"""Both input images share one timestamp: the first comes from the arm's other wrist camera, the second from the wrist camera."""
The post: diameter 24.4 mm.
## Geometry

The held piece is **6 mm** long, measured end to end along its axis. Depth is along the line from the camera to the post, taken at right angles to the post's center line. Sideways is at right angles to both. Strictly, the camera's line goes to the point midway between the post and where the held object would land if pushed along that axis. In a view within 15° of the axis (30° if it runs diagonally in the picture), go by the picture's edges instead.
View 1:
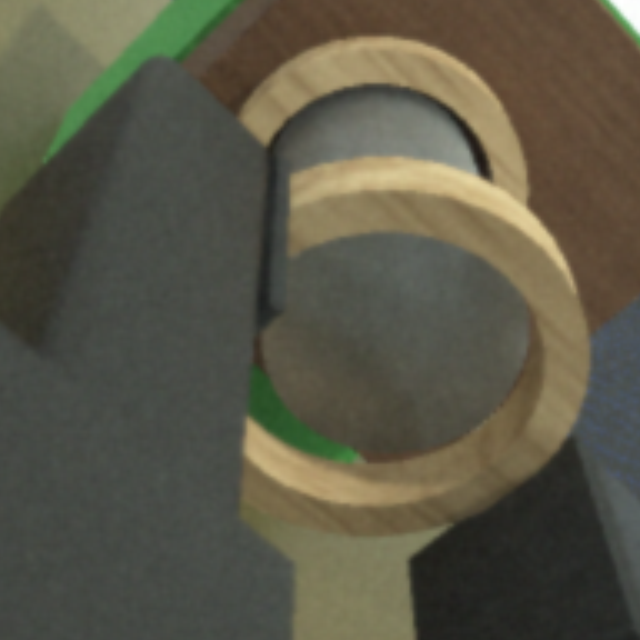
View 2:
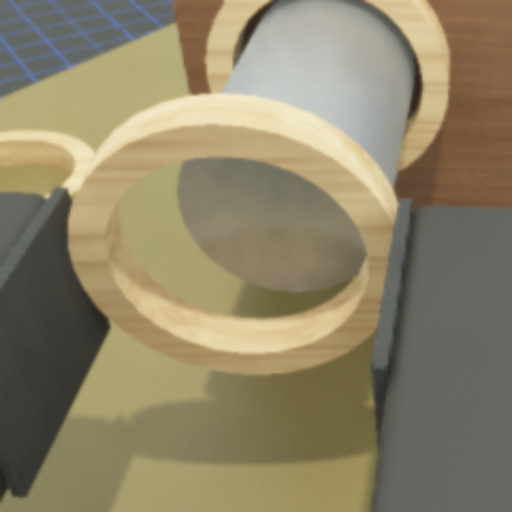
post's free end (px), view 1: x=395, y=339
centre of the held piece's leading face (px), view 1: x=375, y=339
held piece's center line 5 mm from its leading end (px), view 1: x=378, y=372
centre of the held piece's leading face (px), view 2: x=246, y=230
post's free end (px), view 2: x=282, y=209
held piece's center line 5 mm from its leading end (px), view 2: x=240, y=258
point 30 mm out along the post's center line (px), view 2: x=219, y=387
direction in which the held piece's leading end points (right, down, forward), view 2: [-0.06, -0.68, 0.74]
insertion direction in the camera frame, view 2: [0.02, -0.62, 0.79]
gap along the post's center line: 4.5 mm
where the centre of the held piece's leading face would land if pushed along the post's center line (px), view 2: x=255, y=208
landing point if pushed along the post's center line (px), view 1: x=372, y=316
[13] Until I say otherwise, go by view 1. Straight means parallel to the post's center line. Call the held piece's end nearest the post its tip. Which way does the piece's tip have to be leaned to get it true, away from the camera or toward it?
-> Away
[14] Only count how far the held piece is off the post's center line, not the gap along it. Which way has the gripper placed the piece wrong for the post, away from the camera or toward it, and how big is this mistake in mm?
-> Toward the camera, 2.6 mm.
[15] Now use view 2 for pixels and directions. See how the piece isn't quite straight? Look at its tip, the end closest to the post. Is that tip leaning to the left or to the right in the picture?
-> Left
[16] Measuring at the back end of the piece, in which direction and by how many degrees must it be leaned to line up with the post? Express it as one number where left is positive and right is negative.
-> +6°
